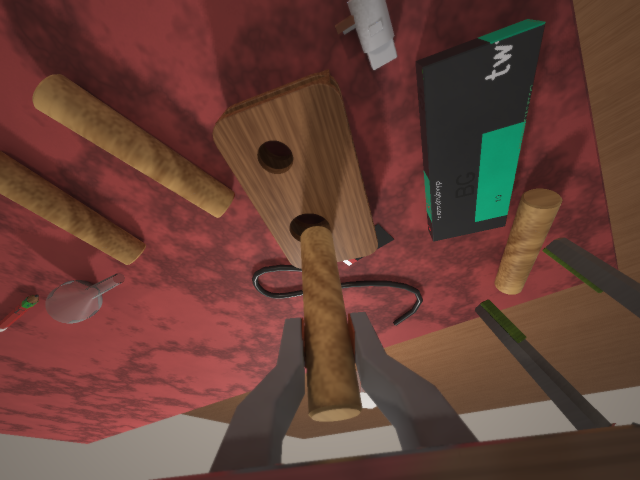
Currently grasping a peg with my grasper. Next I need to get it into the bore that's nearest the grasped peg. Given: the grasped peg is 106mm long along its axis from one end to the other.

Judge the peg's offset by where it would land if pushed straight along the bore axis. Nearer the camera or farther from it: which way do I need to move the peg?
Nearer the camera.
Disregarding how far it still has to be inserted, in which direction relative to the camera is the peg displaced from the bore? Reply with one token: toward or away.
away
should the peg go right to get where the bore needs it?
no
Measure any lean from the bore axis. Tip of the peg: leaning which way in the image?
Left
